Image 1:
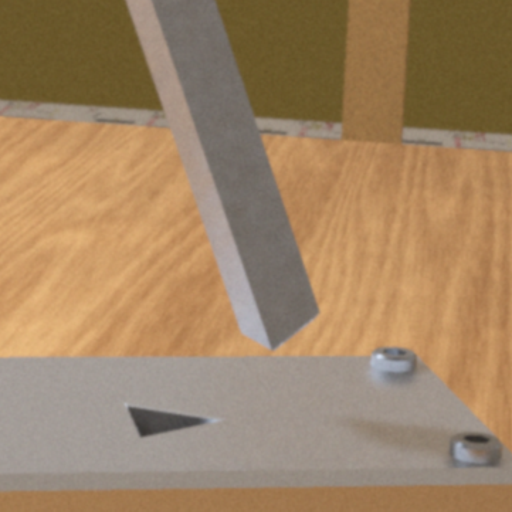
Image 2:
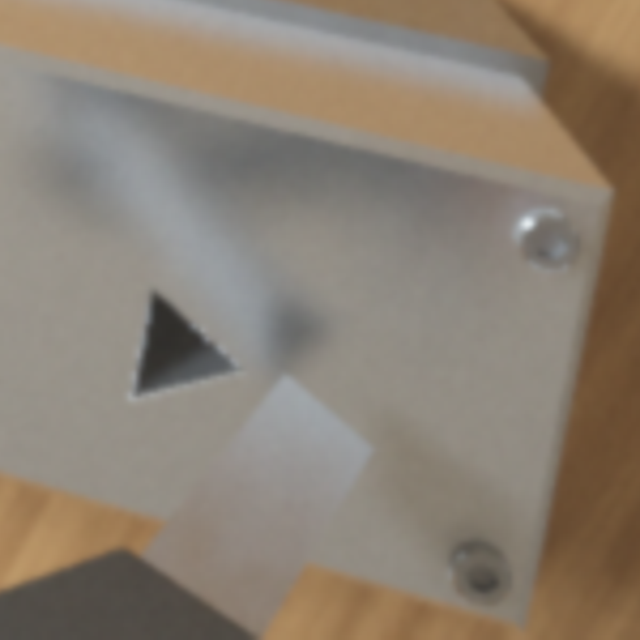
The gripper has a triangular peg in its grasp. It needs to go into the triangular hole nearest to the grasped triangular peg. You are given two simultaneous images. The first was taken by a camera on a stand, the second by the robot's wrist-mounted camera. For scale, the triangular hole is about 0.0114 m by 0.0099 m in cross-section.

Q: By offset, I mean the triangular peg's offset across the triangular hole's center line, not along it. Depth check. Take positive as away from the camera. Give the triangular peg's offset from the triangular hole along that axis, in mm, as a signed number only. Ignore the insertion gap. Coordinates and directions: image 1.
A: +3.1
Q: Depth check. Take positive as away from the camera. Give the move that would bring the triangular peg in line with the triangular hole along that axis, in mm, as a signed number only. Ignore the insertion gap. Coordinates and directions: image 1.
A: -3.1
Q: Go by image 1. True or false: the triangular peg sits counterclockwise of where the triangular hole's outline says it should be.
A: True.
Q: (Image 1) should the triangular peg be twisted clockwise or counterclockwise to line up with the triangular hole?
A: clockwise
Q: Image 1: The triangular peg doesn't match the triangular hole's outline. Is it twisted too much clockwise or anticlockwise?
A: anticlockwise
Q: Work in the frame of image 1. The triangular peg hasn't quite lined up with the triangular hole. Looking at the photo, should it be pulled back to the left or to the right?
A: It should be pulled back to the left.
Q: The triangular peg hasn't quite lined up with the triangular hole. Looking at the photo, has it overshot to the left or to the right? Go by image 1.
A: It has overshot to the right.
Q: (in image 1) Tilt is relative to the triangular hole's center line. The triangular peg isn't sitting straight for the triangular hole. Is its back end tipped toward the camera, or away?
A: Toward
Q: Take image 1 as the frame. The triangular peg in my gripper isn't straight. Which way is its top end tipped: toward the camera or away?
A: Toward the camera.
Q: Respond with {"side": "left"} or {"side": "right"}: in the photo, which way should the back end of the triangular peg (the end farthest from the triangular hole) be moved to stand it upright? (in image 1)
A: {"side": "right"}
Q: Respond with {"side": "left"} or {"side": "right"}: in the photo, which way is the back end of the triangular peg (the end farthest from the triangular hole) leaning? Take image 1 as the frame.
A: {"side": "left"}
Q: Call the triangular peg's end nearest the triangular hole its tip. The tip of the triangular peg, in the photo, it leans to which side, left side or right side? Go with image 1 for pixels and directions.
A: right
